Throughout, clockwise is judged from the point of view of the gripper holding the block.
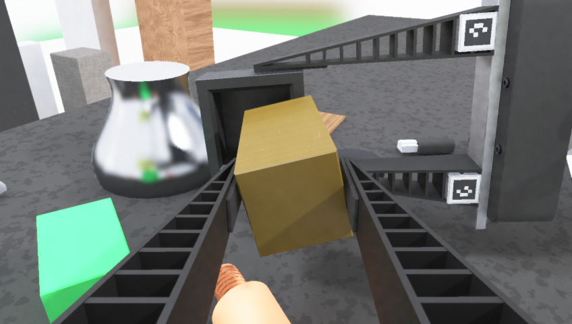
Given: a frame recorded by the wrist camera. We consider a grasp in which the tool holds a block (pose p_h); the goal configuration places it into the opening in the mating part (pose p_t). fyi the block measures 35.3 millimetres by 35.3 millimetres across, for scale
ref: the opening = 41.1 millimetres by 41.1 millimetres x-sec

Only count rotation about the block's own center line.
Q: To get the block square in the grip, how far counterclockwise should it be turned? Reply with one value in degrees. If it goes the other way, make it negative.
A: -12
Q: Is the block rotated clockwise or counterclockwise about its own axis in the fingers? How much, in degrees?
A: counterclockwise, 12°
